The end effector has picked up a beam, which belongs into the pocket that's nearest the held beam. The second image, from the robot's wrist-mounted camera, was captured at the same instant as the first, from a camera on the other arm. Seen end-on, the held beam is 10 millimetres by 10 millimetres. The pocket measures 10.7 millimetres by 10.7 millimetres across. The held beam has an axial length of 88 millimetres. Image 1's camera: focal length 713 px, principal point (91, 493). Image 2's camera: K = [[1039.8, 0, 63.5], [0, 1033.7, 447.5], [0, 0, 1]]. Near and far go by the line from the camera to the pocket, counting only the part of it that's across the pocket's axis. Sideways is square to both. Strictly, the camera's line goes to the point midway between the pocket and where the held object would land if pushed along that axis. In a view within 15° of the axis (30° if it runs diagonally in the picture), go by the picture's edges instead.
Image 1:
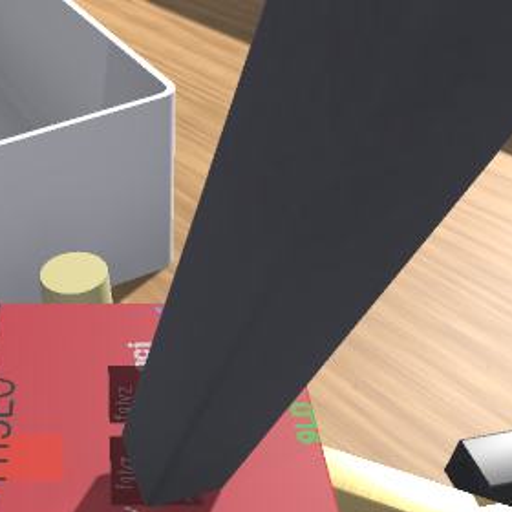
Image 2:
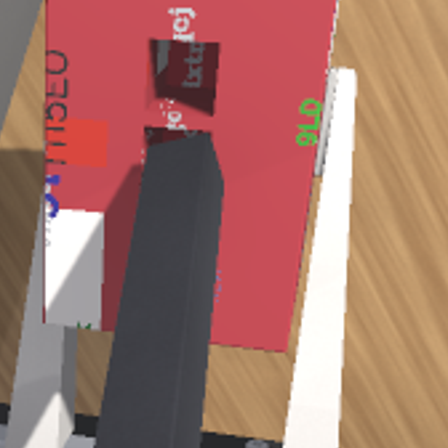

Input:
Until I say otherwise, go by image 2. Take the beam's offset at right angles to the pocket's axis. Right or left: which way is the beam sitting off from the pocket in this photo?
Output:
right

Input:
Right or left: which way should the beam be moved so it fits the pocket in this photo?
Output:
left

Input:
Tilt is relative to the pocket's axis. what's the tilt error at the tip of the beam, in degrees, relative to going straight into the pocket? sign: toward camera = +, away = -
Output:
+15°

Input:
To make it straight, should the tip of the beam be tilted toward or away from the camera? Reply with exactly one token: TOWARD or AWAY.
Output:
AWAY

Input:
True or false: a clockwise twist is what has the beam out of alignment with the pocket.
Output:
False

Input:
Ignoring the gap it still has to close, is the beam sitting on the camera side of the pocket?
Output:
Yes

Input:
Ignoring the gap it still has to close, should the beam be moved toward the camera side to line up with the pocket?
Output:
No

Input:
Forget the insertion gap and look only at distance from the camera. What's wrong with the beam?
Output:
Too close to the camera.

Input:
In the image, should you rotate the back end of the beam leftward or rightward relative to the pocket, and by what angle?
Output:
Leftward, 13°

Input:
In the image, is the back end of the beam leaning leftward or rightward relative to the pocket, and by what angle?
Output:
Rightward, 13°
